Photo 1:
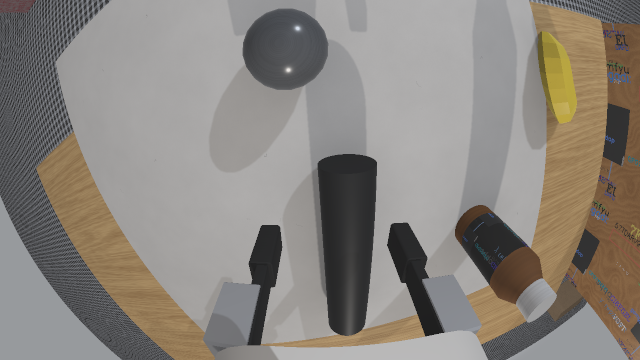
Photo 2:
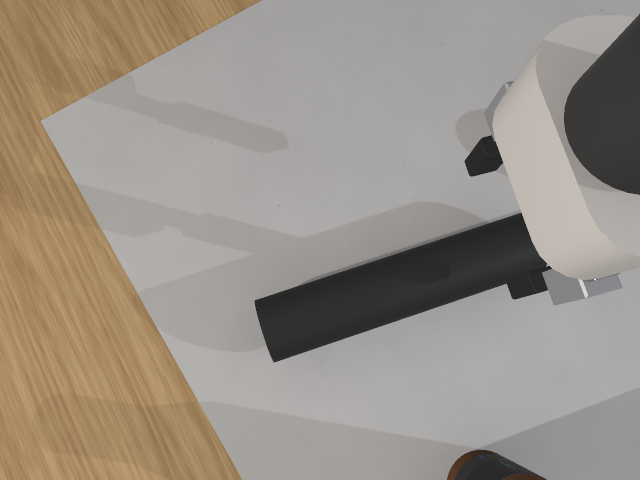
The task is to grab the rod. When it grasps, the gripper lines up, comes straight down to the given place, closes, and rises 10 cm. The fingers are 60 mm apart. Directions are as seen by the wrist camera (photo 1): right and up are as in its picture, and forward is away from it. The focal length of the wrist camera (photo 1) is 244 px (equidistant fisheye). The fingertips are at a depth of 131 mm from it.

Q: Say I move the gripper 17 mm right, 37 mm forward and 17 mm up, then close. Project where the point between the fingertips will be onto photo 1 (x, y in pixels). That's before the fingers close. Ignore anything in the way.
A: (357, 201)

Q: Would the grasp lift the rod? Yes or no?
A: Yes

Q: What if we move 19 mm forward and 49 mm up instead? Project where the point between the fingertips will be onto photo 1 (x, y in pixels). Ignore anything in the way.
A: (334, 151)

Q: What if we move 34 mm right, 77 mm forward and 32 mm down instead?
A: (368, 250)
